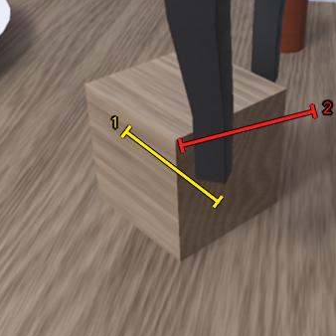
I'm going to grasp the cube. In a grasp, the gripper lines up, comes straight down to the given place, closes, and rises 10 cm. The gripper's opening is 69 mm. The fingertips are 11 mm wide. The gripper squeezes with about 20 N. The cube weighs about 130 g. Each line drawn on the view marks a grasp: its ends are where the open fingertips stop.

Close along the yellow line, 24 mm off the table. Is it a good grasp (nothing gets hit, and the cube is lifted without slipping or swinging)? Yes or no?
Yes
